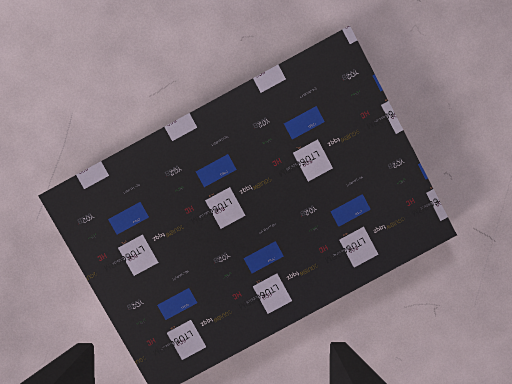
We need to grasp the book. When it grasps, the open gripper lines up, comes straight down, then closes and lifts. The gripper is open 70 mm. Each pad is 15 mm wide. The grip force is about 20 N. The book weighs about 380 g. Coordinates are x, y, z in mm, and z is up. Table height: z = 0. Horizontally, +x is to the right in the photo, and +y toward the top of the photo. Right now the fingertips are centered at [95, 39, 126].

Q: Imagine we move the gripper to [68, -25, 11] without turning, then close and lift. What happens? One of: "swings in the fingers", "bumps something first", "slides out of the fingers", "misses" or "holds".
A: slides out of the fingers
